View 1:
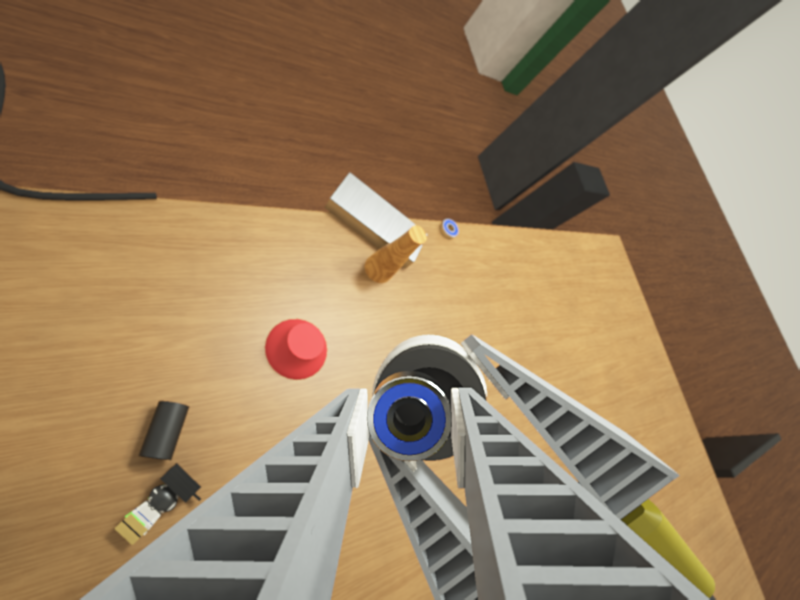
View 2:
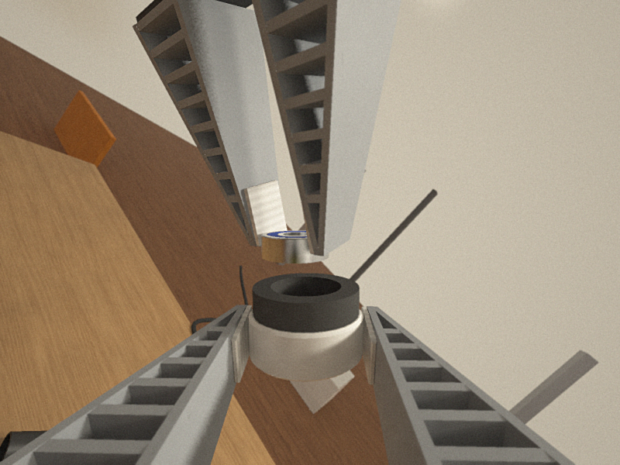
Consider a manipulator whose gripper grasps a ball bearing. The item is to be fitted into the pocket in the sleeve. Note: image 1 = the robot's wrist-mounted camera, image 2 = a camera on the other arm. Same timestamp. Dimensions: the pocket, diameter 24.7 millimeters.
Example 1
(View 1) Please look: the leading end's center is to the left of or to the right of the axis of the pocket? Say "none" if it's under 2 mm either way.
Left
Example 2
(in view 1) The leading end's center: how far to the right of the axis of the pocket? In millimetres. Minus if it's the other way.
-6.0
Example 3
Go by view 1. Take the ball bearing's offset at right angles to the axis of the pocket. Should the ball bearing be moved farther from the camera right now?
Yes
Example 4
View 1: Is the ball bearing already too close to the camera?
Yes
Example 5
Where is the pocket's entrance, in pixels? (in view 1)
(429, 404)
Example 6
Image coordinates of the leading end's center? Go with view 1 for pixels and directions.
(409, 410)
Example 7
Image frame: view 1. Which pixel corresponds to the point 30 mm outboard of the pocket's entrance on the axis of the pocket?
(431, 439)
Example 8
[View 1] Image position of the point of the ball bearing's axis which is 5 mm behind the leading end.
(409, 415)
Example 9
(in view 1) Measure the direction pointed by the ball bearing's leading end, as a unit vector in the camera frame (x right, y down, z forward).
[0.04, -0.04, 1.00]
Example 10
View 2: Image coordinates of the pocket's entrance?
(306, 285)
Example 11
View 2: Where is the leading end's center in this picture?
(295, 256)
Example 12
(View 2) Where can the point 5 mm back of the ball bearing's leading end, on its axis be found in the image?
(295, 242)
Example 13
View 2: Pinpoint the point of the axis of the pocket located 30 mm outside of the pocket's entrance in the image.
(306, 199)
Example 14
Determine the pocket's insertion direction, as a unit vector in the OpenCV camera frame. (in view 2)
[0.00, 0.99, 0.12]
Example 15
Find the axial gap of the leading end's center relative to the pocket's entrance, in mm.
9.6
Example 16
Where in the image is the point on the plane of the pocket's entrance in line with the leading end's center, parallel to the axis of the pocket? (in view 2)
(295, 281)
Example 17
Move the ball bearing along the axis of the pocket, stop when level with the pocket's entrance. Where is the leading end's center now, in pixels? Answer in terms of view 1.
(410, 401)
